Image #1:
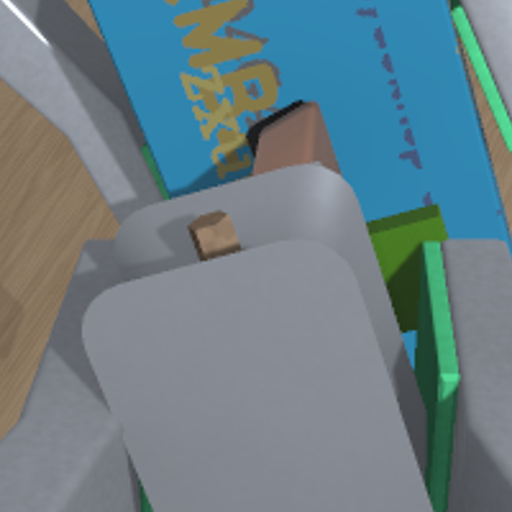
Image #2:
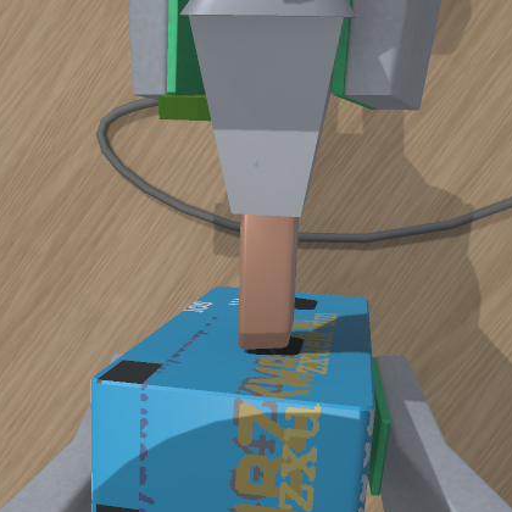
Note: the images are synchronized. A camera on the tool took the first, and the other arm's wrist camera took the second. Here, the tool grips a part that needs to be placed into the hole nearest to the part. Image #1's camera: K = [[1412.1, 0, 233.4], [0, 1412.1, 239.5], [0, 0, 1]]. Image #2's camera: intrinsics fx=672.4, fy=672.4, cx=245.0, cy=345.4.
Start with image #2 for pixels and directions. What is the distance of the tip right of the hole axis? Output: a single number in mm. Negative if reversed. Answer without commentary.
-1.5
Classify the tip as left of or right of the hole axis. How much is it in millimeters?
1.5 mm left
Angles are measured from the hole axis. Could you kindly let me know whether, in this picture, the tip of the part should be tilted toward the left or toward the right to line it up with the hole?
The tip should be tilted toward the left.
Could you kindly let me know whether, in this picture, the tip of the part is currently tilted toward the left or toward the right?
The tip is tilted toward the right.
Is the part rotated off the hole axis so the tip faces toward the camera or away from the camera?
Away
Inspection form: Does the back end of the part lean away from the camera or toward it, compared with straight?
The back end leans 11° toward the camera.
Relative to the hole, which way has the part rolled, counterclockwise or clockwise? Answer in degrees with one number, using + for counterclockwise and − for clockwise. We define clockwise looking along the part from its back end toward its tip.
1
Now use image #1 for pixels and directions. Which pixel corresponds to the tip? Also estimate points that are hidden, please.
x=304, y=164
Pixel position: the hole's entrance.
x=292, y=162
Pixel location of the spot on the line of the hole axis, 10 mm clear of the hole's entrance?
x=291, y=215
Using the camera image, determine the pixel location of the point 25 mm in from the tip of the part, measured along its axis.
x=292, y=268
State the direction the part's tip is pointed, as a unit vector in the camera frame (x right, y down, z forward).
[0.09, -0.41, 0.91]
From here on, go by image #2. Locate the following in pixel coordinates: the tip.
x=267, y=332
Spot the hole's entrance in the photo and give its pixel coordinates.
x=277, y=344
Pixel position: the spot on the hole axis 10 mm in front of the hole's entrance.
x=281, y=278
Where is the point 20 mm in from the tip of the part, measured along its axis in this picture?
x=272, y=198
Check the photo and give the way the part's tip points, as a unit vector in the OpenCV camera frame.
[-0.02, 0.91, 0.42]
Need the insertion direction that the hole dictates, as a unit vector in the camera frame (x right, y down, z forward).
[-0.05, 0.97, 0.25]
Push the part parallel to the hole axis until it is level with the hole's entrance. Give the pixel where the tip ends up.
x=267, y=344
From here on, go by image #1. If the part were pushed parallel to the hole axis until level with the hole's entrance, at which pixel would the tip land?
x=304, y=156
